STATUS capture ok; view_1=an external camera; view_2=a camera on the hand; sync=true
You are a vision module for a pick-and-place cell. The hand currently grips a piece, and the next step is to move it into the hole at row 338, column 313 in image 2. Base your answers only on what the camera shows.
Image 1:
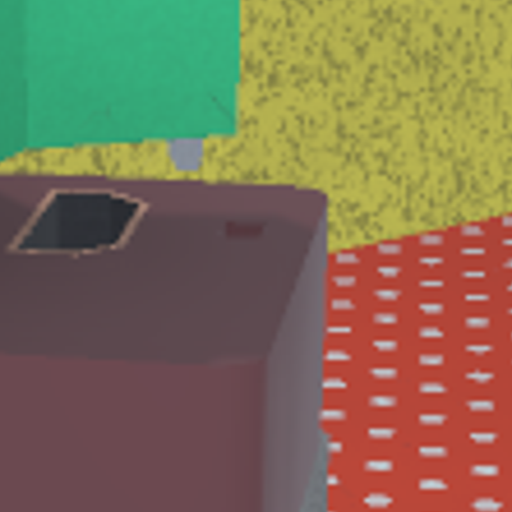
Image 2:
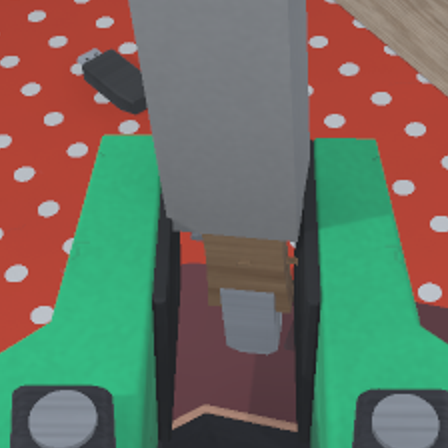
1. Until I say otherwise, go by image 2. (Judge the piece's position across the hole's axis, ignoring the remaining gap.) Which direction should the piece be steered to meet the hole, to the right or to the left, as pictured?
It should be steered to the right.

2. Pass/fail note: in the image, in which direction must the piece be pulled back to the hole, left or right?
Right

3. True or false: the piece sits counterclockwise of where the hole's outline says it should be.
True.

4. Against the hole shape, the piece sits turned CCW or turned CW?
CCW

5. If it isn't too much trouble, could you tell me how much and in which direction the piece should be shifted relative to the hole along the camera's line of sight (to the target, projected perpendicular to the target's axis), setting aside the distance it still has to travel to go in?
4.1 mm away from the camera

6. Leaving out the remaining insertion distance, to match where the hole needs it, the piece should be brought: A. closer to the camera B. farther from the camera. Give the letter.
B

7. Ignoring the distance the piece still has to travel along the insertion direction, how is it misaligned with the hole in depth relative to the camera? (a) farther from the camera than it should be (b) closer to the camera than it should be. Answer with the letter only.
b

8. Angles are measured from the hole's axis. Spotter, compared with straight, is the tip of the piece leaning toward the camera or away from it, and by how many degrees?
Away from the camera, 8°

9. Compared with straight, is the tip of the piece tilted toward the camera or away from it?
The tip is tilted 8° away from the camera.

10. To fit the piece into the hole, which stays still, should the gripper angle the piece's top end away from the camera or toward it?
Angle the top end 8 degrees away from the camera.

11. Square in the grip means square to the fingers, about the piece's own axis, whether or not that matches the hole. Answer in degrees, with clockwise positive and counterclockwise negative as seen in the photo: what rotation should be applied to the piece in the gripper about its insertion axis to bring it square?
-8°

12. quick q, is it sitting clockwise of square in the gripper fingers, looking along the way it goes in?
yes

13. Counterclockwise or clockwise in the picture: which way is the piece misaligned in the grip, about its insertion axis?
clockwise
